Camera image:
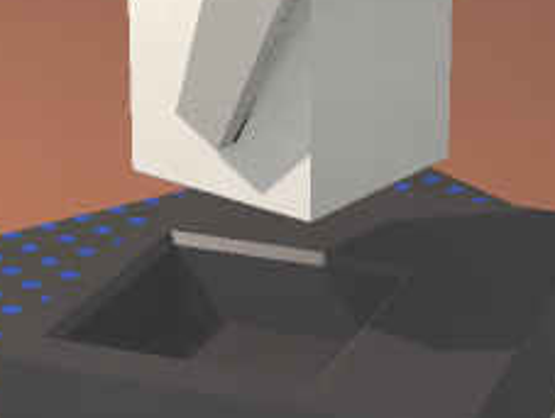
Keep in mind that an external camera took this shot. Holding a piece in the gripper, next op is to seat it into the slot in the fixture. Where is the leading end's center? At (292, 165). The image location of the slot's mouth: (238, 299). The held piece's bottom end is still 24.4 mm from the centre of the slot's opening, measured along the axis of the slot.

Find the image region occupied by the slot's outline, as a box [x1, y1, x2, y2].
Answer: [57, 235, 404, 376]
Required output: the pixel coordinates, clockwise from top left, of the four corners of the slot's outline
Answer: (57, 333), (175, 235), (404, 268), (313, 376)
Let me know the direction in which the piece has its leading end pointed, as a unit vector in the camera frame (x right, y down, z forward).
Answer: [-0.02, 0.96, 0.26]
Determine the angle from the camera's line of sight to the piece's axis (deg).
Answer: 70
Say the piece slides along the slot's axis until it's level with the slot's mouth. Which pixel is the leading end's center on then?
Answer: (292, 287)
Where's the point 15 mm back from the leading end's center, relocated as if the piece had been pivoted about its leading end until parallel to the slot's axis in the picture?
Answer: (292, 88)
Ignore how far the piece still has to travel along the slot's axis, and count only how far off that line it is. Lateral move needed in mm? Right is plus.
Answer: -10.2 mm
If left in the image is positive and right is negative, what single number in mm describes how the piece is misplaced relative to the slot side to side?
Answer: -10.2 mm
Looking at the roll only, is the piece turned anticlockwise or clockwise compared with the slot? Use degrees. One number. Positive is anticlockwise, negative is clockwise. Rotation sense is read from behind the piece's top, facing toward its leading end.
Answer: -17
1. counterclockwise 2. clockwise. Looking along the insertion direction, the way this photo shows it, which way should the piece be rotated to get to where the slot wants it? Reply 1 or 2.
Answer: 1
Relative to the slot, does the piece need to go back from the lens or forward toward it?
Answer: Forward toward the lens, 5.3 mm.
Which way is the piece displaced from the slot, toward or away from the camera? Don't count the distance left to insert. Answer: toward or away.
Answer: away
